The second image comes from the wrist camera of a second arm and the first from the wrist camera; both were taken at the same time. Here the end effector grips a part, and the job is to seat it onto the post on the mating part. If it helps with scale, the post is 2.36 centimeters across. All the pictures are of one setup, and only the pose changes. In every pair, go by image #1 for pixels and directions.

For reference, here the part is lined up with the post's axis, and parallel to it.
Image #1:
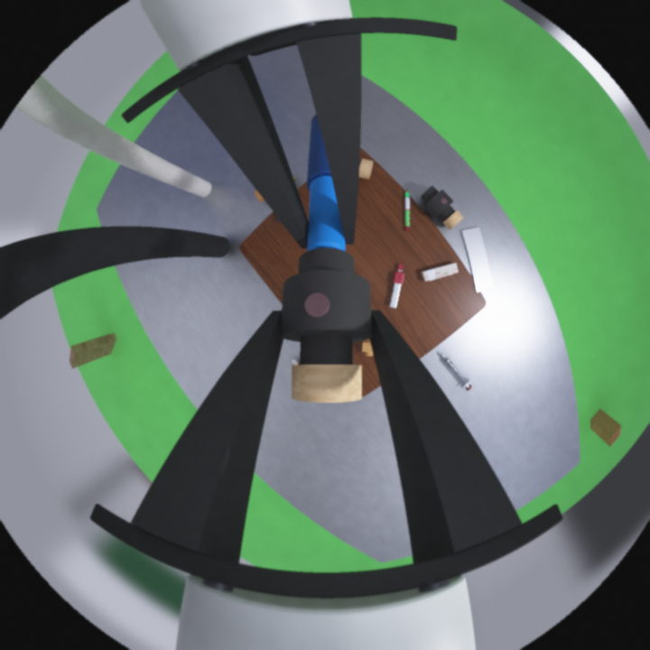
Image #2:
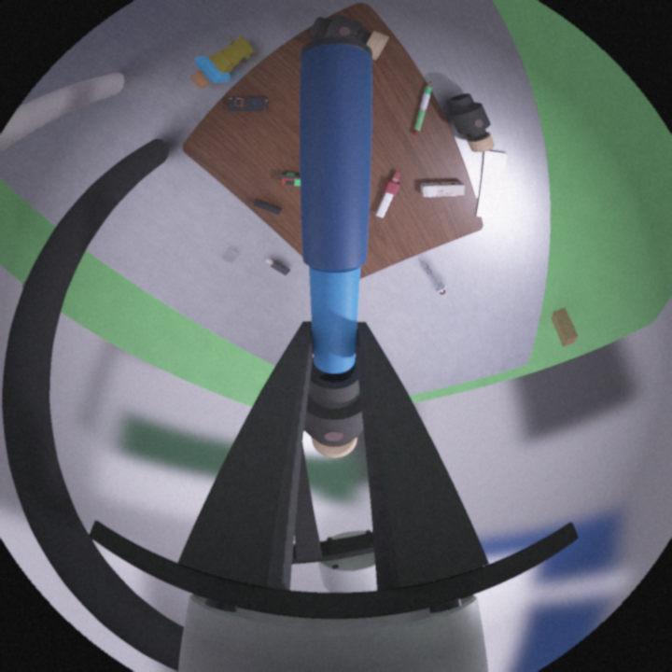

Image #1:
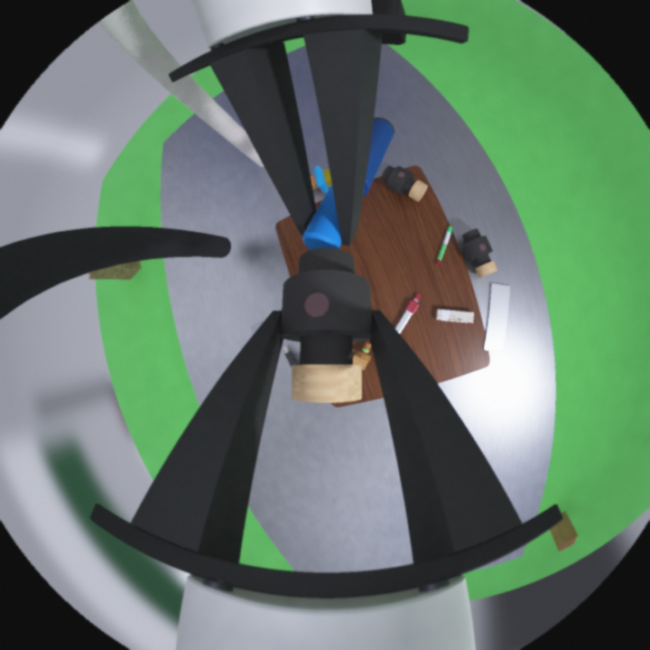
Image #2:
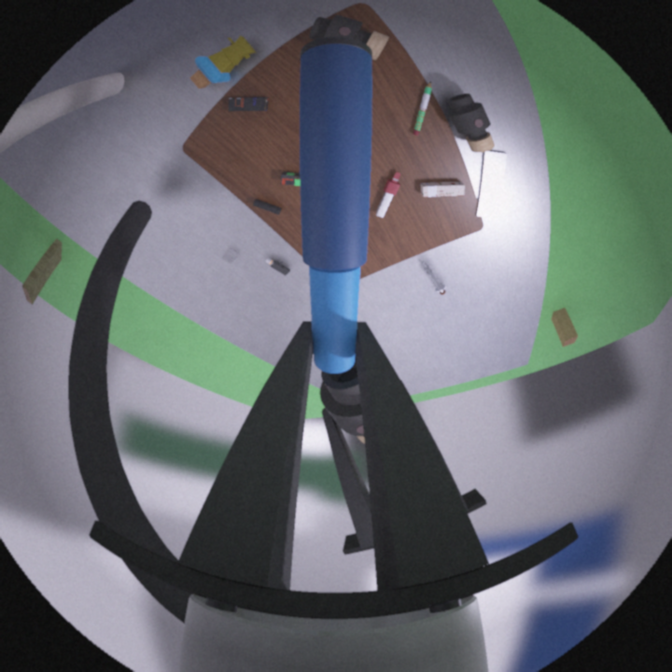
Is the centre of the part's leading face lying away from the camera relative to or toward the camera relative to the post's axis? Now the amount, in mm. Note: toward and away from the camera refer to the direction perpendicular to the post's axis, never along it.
0 mm
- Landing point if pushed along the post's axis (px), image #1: (330,252)
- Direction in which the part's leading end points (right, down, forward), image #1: [0.00, -0.98, 0.20]

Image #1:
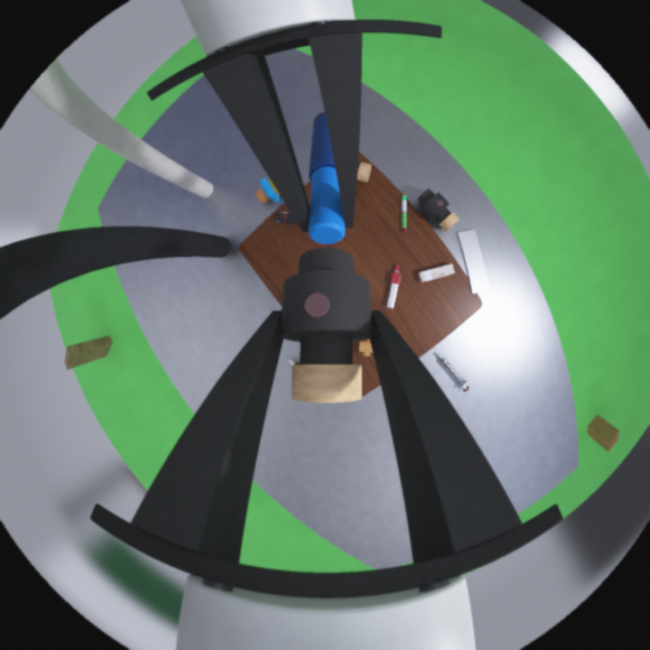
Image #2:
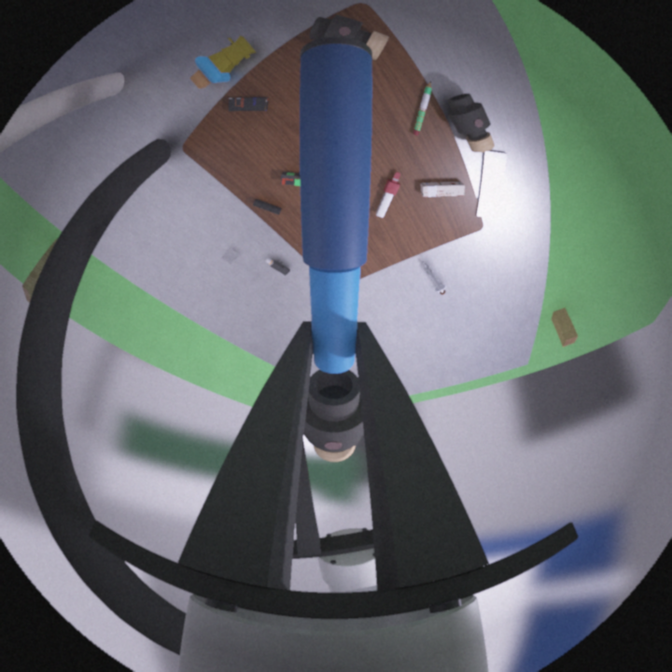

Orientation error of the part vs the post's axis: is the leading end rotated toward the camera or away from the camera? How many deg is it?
2° toward

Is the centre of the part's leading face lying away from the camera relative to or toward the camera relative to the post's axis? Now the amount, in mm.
0 mm
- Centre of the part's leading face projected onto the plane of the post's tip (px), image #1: (326,236)
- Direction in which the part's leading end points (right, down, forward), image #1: [0.00, -0.98, 0.20]

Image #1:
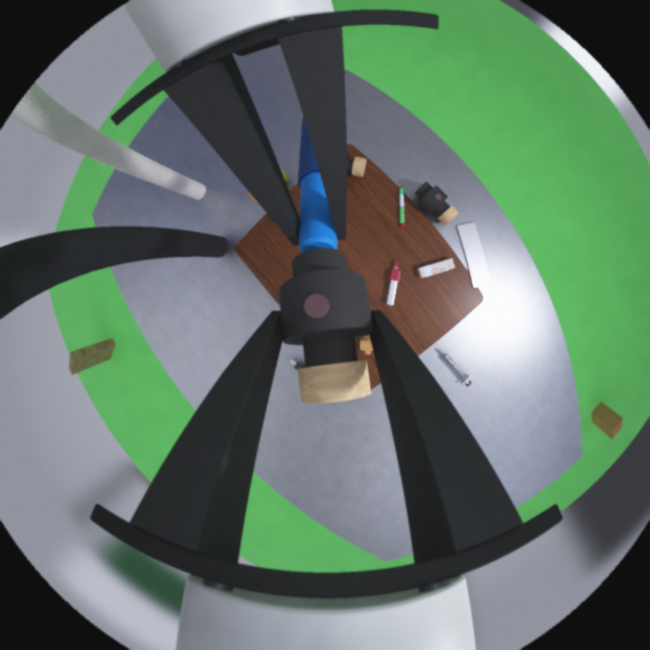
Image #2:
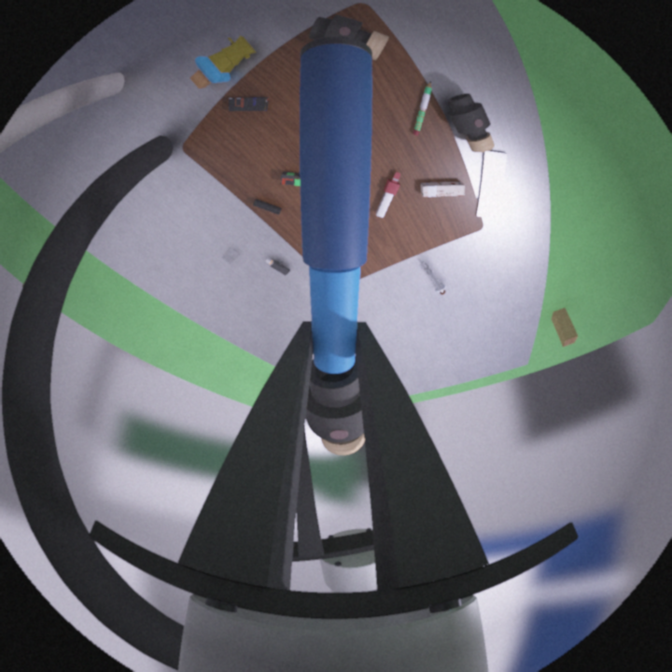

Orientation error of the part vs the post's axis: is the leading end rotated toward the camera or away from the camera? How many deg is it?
0°

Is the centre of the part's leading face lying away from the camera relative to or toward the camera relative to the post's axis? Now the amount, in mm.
2 mm away
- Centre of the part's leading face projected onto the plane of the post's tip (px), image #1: (318,251)
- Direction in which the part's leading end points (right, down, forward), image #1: [-0.12, -0.97, 0.20]

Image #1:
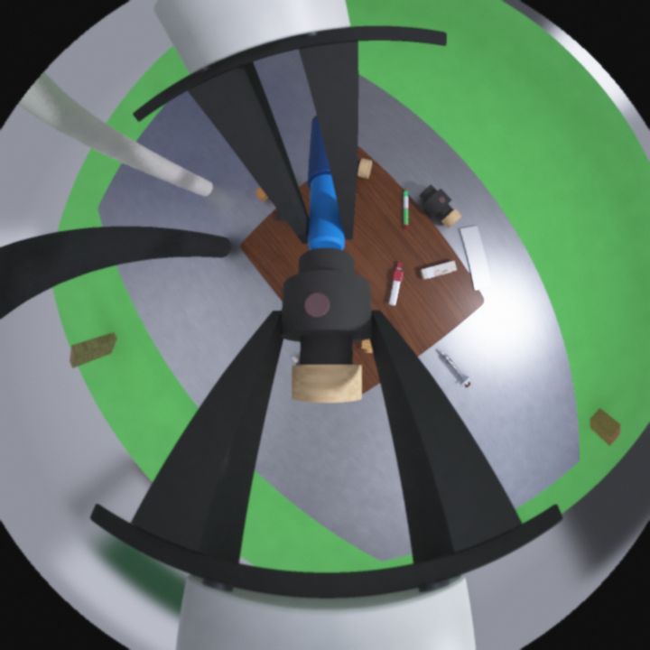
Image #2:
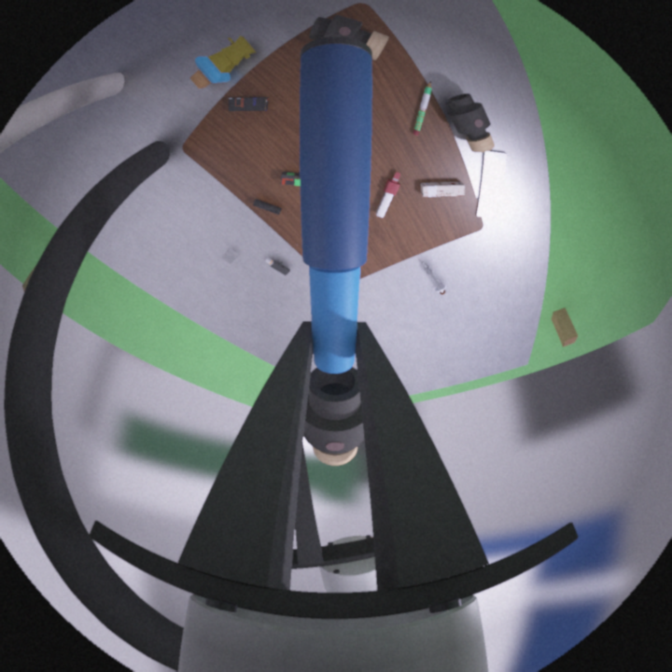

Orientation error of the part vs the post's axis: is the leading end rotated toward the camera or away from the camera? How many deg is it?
0°

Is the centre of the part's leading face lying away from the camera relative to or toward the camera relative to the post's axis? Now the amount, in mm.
4 mm toward
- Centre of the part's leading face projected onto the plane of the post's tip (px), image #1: (326,245)
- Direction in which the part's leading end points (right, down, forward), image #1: [0.00, -0.98, 0.20]

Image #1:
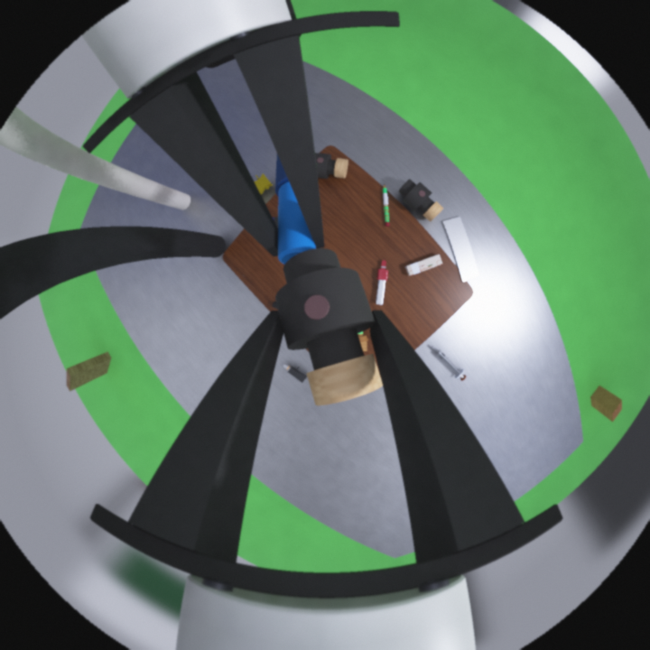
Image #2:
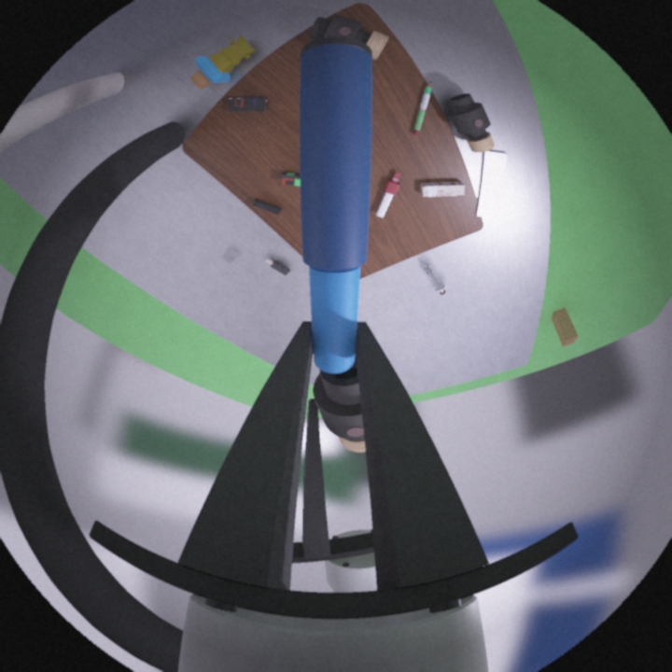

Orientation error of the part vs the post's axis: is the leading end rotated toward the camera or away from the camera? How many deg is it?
1° away

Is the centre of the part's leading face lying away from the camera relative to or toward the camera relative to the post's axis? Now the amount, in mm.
0 mm
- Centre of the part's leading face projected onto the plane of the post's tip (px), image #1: (309,258)
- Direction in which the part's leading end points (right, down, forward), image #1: [-0.27, -0.94, 0.20]
